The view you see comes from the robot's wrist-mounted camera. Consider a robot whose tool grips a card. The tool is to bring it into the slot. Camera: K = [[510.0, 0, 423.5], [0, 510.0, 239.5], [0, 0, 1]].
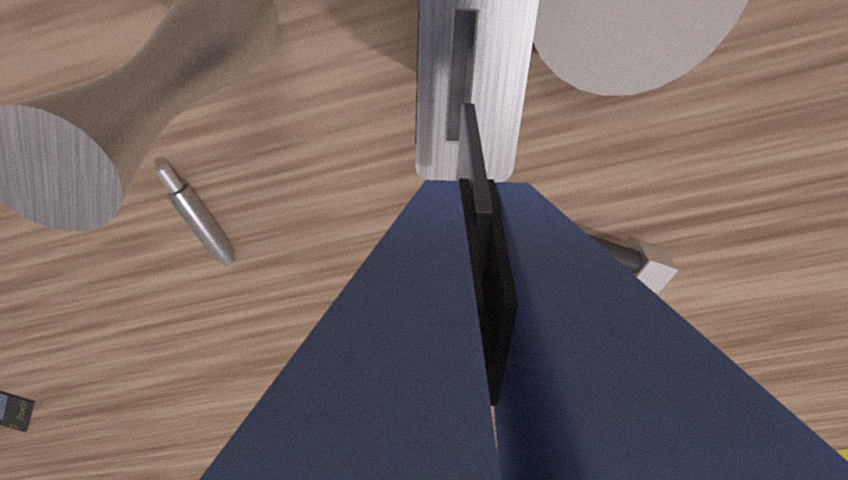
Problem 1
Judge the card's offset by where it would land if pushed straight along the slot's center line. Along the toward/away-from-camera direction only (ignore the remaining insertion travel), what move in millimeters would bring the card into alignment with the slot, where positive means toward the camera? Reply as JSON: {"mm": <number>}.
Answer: {"mm": 10.0}
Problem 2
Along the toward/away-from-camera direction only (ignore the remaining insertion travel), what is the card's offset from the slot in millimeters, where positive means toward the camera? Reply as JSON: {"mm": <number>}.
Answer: {"mm": -10.0}
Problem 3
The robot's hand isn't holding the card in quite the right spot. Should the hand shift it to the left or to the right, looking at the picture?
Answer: It should shift it to the right.
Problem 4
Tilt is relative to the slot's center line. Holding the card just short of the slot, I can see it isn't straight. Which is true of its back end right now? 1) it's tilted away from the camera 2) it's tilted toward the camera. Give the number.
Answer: 1
